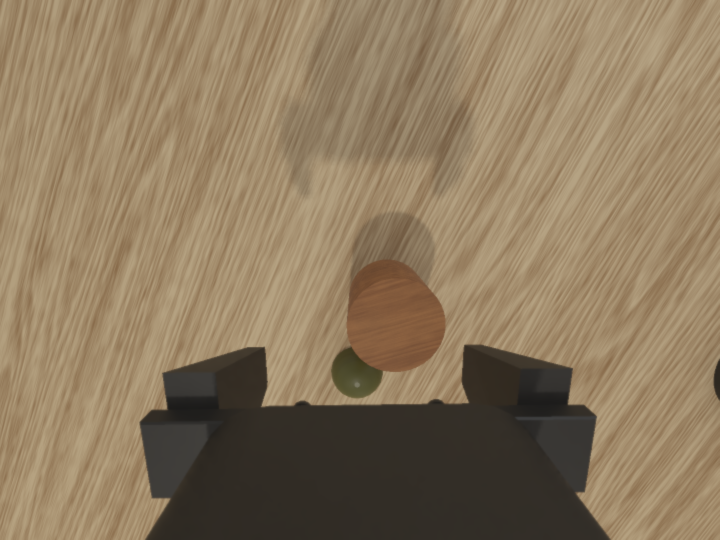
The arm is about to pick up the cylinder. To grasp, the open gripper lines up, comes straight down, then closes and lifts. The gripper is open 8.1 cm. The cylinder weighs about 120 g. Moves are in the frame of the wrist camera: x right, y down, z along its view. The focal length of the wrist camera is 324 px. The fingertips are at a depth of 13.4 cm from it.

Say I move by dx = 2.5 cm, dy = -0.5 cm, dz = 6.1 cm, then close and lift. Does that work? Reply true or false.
false

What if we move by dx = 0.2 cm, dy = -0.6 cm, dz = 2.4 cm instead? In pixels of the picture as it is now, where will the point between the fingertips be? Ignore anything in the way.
(367, 339)

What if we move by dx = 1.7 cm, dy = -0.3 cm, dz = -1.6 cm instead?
(413, 370)
